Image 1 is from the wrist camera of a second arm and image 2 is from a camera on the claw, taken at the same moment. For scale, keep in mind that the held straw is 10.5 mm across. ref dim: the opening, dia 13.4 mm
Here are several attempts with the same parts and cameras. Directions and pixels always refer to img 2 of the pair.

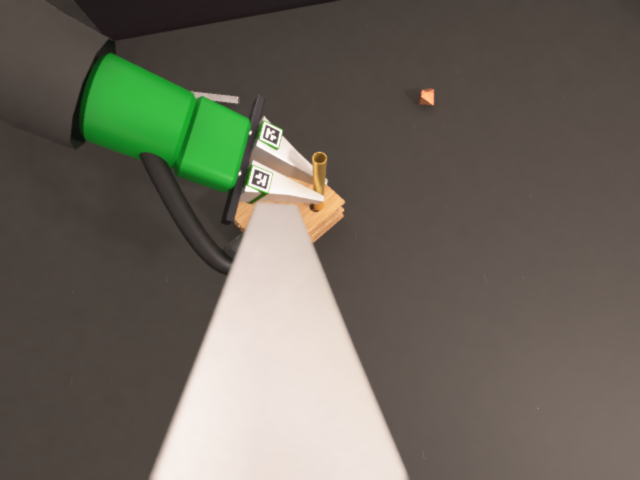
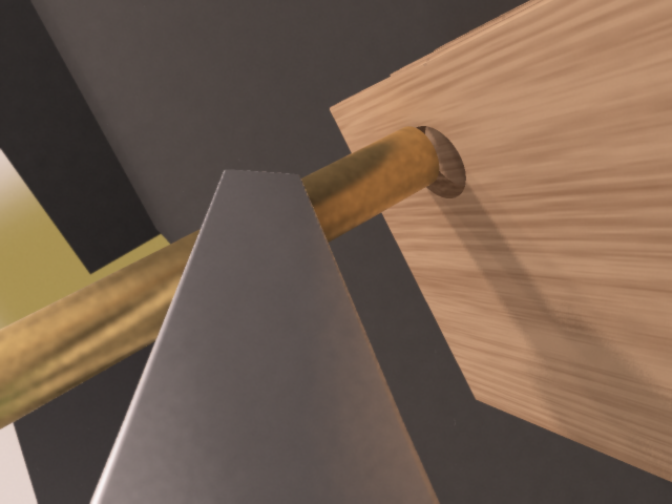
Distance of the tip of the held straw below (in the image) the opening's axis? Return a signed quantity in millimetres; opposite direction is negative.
-2.6
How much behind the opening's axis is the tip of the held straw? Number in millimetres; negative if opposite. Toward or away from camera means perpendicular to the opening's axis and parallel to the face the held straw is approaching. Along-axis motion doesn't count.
1.1
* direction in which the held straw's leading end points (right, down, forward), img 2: [0.80, -0.47, 0.38]

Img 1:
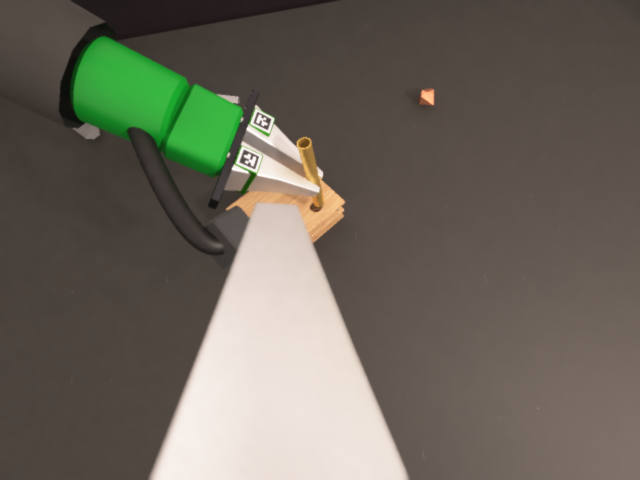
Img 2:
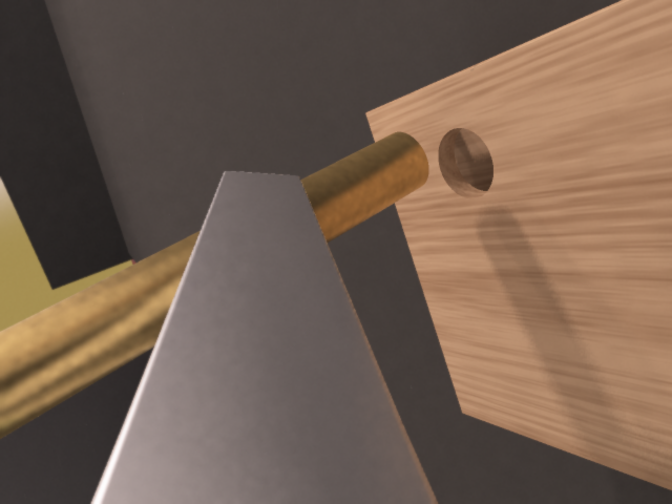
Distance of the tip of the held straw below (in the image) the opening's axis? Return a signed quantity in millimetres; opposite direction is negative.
-4.4
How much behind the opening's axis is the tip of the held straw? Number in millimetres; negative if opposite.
0.6
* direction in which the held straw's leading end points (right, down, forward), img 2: [0.74, -0.46, 0.48]
